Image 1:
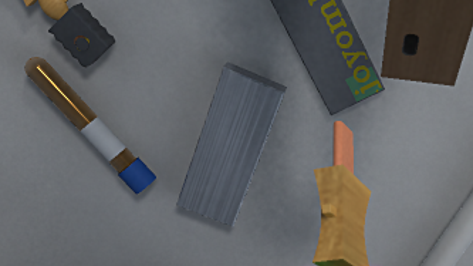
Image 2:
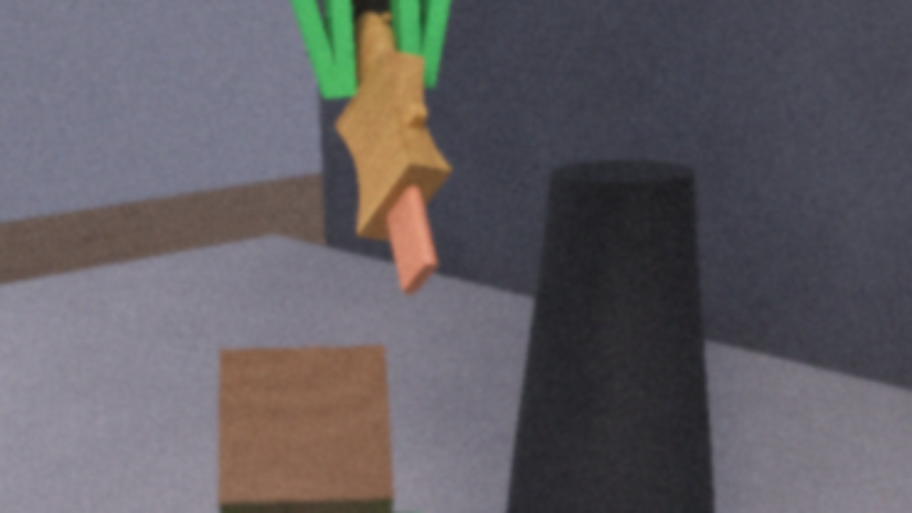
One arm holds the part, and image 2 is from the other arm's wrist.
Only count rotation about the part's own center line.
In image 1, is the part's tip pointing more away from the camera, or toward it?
Away

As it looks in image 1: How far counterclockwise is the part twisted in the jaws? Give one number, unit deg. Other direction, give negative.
23.2
